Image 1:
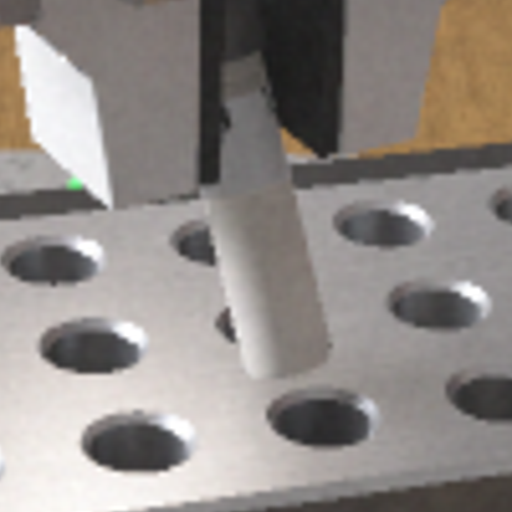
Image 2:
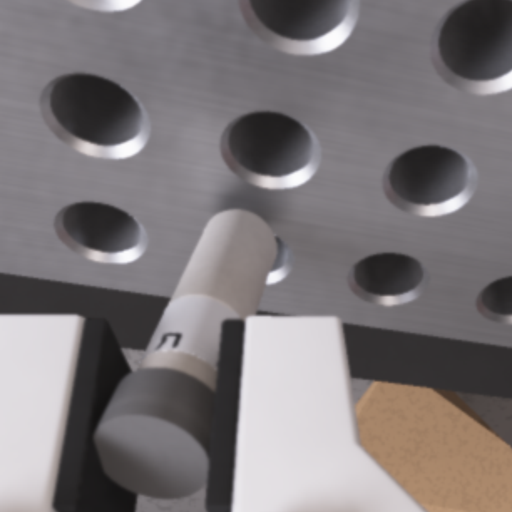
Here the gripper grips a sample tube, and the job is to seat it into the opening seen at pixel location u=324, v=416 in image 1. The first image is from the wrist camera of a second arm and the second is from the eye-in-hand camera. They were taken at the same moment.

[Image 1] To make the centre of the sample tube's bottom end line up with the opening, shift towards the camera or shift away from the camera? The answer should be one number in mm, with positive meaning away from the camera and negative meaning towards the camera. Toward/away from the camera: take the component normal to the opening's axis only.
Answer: -5.5
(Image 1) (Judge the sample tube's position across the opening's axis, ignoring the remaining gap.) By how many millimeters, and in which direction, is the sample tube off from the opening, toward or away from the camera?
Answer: 5.5 mm away from the camera
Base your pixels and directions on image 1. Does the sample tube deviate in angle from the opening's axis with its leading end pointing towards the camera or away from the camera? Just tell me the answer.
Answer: Towards
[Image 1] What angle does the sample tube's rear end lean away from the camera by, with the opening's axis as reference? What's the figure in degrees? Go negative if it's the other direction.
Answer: +13
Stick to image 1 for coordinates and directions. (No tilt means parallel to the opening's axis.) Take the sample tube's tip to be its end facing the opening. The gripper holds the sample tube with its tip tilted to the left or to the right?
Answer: The tip is tilted to the right.
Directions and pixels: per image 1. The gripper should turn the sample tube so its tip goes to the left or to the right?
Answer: So the tip goes to the left.
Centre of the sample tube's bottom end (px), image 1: (290, 364)
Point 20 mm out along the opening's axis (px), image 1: (332, 237)
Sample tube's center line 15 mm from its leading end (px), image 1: (255, 222)
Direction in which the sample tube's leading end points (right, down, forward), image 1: [0.22, 0.93, 0.31]
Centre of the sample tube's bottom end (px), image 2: (242, 239)
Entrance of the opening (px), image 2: (250, 257)
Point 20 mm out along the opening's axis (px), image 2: (241, 389)
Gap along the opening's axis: 2.6 mm
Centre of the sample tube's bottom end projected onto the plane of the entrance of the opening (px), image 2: (243, 223)
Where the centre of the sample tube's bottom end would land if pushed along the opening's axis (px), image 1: (289, 386)
